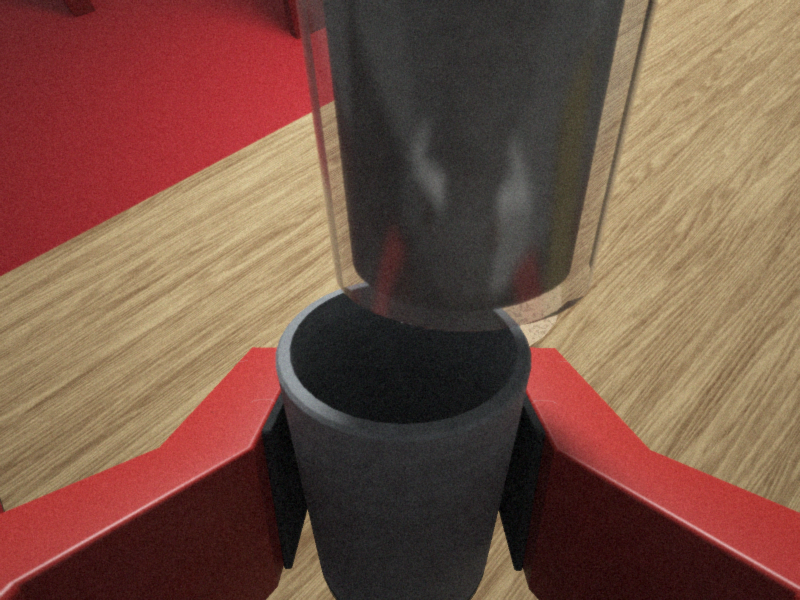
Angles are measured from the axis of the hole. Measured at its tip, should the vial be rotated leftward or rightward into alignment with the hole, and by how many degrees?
Leftward, 2°
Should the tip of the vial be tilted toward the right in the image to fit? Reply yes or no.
no
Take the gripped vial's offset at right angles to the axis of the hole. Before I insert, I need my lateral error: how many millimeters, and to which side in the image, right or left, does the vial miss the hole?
5.7 mm, right
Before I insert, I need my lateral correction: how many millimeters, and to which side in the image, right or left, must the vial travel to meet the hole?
5.7 mm, left
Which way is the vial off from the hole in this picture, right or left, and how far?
Right, 5.7 mm
